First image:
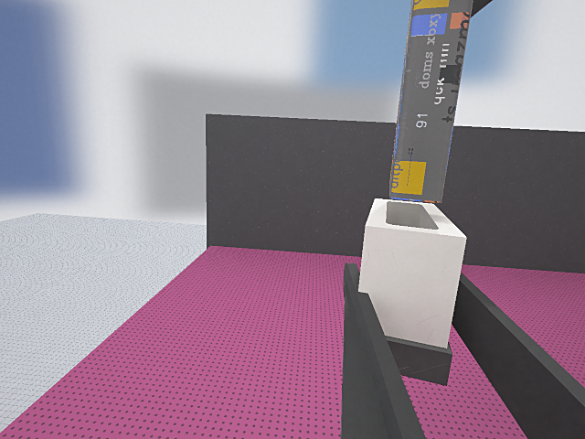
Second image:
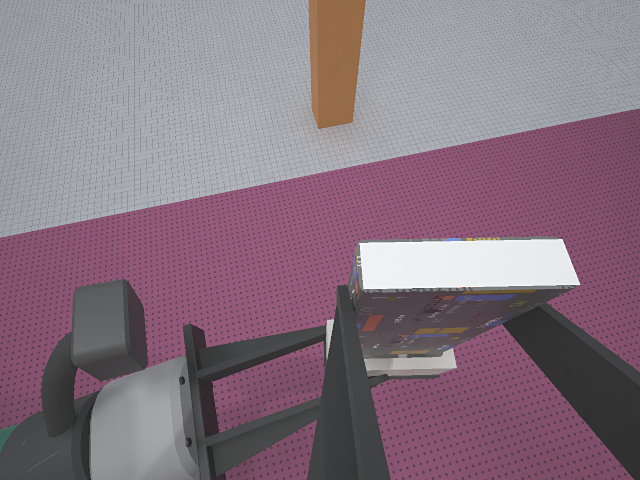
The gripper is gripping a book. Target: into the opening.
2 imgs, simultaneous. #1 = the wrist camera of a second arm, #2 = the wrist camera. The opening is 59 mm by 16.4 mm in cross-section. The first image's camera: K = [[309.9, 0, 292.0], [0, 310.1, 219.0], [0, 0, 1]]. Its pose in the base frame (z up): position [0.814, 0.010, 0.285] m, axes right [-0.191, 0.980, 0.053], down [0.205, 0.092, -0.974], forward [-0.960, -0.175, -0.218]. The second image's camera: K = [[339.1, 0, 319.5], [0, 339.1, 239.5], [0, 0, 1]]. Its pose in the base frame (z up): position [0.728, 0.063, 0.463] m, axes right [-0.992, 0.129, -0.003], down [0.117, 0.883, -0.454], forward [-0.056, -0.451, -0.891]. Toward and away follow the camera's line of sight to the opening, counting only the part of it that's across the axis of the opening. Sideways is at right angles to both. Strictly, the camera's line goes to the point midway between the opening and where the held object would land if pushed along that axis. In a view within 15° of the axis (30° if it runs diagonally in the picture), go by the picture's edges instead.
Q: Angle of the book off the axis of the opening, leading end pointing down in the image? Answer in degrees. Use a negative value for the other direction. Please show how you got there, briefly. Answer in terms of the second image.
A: Leading end at (389, 339)
50 mm back along its center line: (412, 316)
If it were straight, that would be at (412, 317)
The difference has a component of 0.1 px up in the image
At about 2.38 px/mm, that's 0.1 / 2.38 = 0.0 mm
Its rear end leans asin(0.0 / 50) = 0° that way
So: 0

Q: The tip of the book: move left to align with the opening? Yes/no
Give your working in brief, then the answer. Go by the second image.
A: Leading end at (389, 339), opening at (390, 343)
Gap along the axis ≈ 8.5 mm
Pushed straight in, it lands at (386, 342)
Its miss has a component of 3.1 px left
Scale that way ≈ 1.74 px/mm
Offset = 3.1 / 1.74 = 1.8 mm
So: no

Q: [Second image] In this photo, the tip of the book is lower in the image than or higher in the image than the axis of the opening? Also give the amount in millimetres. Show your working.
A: Leading end at (389, 339), opening at (390, 343)
Gap along the axis ≈ 8.5 mm
Pushed straight in, it lands at (386, 342)
Its miss has a component of 0.5 px up in the image
Scale that way ≈ 1.8 px/mm
Offset = 0.5 / 1.8 = 0.3 mm
So: higher, 0.3 mm

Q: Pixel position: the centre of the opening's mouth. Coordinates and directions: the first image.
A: (407, 212)

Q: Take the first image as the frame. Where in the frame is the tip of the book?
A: (409, 191)

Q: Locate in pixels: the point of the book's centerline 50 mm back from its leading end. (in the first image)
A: (427, 54)

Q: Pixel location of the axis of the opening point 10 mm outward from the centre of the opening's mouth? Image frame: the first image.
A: (410, 187)

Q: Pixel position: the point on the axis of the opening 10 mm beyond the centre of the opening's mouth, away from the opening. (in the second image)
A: (393, 339)

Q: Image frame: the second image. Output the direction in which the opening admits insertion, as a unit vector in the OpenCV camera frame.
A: [-0.01, 0.45, 0.89]

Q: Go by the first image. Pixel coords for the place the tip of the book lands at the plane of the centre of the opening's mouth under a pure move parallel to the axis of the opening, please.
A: (406, 212)
